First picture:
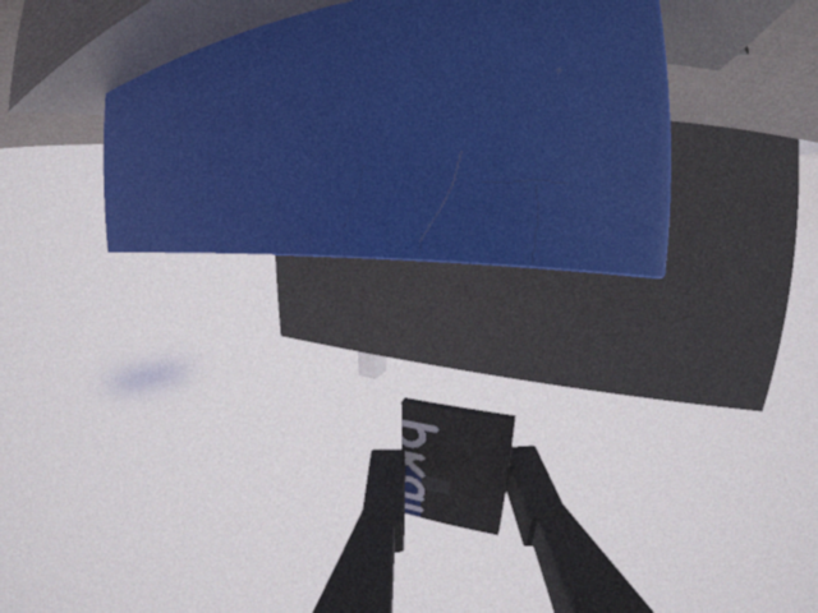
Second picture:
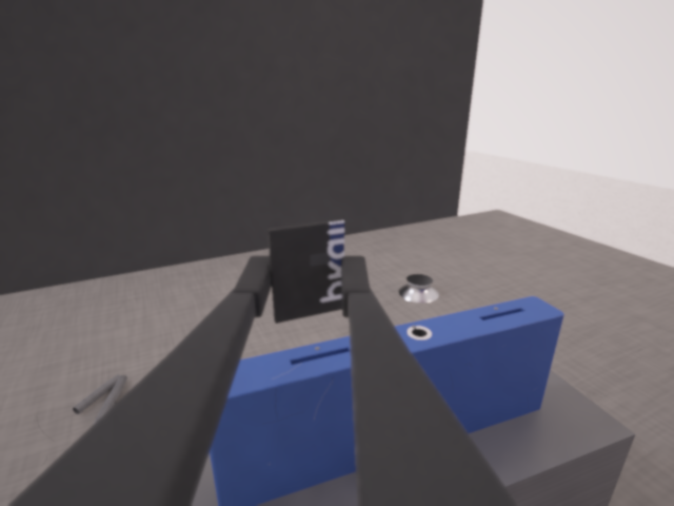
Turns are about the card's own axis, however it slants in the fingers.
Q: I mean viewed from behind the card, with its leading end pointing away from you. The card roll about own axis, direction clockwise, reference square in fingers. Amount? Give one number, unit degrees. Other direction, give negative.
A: -22.3

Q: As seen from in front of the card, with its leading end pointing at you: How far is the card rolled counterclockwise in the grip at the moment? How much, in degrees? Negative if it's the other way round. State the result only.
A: -22.3

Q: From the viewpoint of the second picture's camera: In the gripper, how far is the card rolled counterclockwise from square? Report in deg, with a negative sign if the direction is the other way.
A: +22.3

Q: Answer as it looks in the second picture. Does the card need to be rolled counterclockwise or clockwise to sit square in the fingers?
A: clockwise
